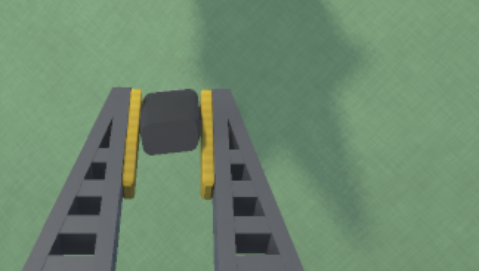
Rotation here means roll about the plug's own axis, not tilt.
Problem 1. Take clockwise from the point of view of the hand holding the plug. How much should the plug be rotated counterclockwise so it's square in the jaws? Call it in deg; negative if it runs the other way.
-7
